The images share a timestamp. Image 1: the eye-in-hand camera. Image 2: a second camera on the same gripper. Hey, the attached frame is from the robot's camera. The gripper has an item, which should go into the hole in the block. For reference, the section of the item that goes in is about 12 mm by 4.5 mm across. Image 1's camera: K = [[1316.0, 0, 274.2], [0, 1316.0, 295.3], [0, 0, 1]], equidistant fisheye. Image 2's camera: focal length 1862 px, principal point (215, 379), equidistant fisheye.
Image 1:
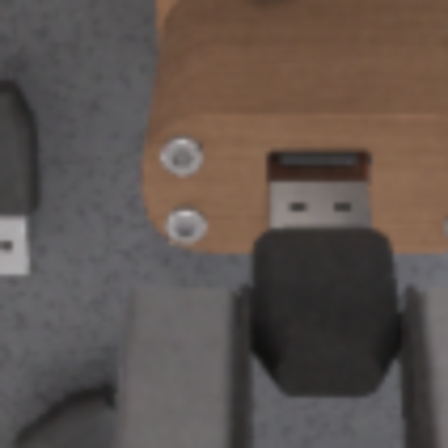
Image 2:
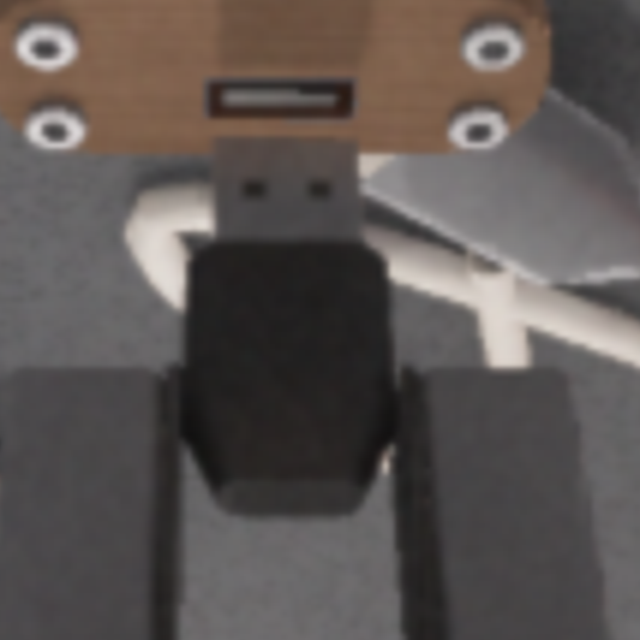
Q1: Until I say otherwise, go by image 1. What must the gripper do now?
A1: It's lined up and straight, so guide it straight in.

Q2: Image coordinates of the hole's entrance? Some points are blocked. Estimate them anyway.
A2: (318, 168)

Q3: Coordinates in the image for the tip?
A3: (318, 195)

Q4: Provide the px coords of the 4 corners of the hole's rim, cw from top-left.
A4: (269, 152), (368, 152), (367, 185), (269, 185)

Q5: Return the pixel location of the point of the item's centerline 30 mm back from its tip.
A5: (328, 359)

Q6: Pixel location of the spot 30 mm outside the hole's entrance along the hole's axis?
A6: (326, 321)

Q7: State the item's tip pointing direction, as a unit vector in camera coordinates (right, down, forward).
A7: [-0.01, -0.63, 0.77]

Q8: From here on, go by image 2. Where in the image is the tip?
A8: (284, 152)

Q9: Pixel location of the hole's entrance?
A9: (280, 98)

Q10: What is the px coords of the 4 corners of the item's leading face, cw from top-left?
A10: (212, 134), (358, 136), (355, 169), (212, 168)

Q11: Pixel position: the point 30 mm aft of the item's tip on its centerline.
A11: (289, 466)

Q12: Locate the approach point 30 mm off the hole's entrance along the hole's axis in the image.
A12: (288, 400)

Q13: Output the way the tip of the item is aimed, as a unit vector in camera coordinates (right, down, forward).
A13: [0.01, -0.85, 0.53]

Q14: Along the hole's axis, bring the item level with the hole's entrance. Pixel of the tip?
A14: (283, 98)

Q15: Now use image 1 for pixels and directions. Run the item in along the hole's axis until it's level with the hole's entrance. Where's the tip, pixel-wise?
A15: (317, 168)

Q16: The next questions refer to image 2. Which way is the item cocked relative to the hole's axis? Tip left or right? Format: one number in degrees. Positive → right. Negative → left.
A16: 0
